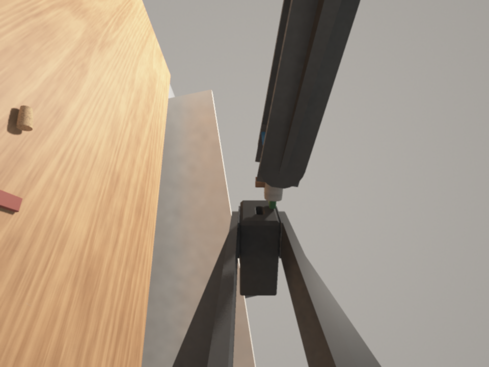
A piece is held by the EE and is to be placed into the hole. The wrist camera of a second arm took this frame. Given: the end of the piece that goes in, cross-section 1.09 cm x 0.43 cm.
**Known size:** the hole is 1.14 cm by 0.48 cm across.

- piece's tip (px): [271, 204]
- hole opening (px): [259, 210]
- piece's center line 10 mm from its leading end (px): [273, 190]
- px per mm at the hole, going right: 1.6
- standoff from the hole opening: 1.3 mm
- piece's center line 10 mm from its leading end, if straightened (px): [272, 189]
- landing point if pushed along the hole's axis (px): [271, 206]
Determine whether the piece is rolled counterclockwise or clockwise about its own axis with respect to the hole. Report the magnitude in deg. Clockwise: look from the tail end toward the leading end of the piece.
Unclear from this view: probably between 22° clockwise and 6° counterclockwise. A closer look or another angle would help.
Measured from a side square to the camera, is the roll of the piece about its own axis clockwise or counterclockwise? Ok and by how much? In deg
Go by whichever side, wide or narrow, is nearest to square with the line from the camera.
Can't tell exactly from this view: probably between 13° clockwise and 14° counterclockwise. A closer look or another angle would help.
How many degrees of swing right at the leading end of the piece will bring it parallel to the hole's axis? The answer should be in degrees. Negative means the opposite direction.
+2
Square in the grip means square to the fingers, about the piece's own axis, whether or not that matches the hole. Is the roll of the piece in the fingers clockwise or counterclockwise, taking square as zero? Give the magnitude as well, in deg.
Unclear from this view: probably between 13° clockwise and 15° counterclockwise. A closer look or another angle would help.
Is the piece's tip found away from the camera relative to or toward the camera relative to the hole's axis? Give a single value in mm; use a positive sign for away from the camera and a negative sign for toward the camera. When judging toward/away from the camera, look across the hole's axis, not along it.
+7.1
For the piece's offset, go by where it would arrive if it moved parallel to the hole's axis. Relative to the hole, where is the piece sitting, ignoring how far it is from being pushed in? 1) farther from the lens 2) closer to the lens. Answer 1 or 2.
1
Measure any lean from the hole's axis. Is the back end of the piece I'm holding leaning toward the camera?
Yes.
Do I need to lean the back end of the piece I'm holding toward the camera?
No.
